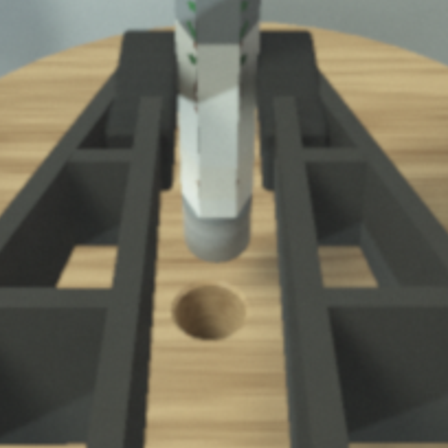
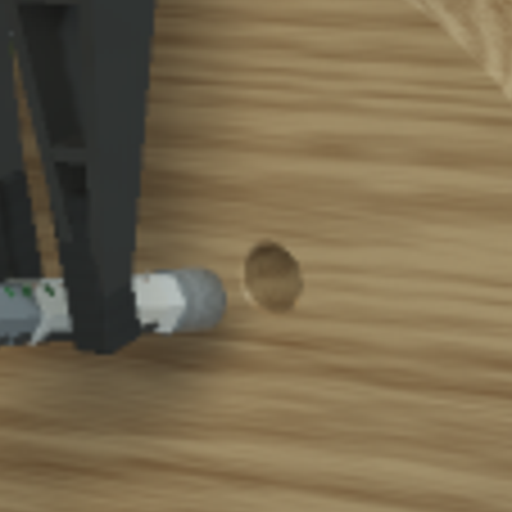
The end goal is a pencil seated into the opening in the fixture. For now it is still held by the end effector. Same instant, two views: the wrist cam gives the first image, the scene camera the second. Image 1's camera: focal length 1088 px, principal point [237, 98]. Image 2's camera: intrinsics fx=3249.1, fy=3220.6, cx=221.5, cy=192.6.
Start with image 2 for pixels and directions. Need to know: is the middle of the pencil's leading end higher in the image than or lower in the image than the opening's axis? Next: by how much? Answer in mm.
higher, 0.4 mm
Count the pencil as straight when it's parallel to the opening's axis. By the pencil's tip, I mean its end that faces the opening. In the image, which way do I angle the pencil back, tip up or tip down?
Tip up
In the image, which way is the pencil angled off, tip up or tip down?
Tip down
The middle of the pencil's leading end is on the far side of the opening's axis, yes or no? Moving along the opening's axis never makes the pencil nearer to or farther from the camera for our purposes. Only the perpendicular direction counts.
yes
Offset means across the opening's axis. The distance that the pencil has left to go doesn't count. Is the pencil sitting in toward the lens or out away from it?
out
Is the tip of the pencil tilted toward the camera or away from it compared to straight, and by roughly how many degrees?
Away from the camera, 3.3°
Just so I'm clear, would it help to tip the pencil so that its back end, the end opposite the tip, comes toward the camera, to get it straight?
No
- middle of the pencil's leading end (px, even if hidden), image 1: [217, 238]
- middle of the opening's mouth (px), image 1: [210, 309]
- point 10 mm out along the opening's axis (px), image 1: [209, 262]
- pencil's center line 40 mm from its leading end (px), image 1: [217, 28]
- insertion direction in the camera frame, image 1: [-0.01, 0.78, 0.63]
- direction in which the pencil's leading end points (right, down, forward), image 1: [-0.01, 0.67, 0.75]
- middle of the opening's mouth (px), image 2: [270, 278]
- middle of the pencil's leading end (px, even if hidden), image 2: [204, 298]
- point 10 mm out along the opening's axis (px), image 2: [230, 292]
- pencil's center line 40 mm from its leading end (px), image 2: [24, 312]
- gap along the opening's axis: 14.8 mm
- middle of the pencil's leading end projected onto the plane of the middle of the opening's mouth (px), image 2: [264, 277]
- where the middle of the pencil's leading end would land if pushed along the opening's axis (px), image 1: [217, 310]
